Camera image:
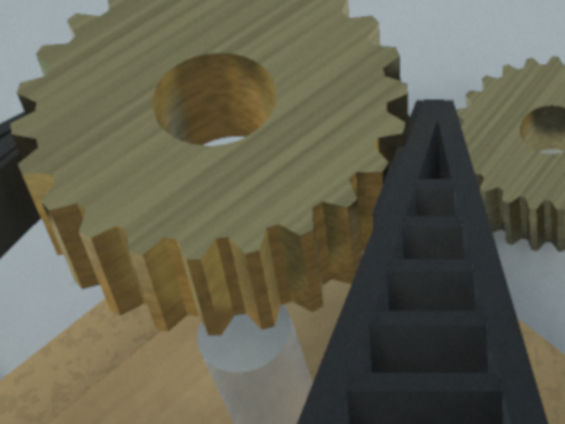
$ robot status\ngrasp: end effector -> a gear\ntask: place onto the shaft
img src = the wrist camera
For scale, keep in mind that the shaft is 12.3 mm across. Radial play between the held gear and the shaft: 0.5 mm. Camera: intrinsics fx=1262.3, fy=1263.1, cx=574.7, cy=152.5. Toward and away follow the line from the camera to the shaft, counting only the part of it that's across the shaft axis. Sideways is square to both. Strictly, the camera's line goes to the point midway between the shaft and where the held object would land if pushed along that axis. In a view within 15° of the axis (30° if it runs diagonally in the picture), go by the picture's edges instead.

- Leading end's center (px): (232, 180)
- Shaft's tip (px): (244, 330)
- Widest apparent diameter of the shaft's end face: 97 px
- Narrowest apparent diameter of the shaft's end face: 77 px
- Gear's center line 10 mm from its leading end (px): (221, 127)
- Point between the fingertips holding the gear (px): (252, 134)
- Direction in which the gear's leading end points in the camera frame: [-0.09, 0.61, 0.79]
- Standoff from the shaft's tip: 26 mm
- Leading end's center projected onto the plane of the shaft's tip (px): (274, 298)
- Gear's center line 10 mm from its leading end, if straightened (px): (213, 127)
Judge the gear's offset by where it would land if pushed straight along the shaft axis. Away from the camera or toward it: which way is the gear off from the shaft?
away
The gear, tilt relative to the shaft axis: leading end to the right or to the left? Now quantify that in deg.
Left, 4°
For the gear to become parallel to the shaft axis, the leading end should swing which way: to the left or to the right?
Right
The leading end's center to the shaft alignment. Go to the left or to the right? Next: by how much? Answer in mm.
Left, 5 mm
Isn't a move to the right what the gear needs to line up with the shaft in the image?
No
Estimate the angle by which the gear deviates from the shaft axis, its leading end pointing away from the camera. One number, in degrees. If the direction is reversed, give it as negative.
2
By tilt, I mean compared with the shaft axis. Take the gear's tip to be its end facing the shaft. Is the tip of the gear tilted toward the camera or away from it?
away
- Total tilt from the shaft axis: 5°
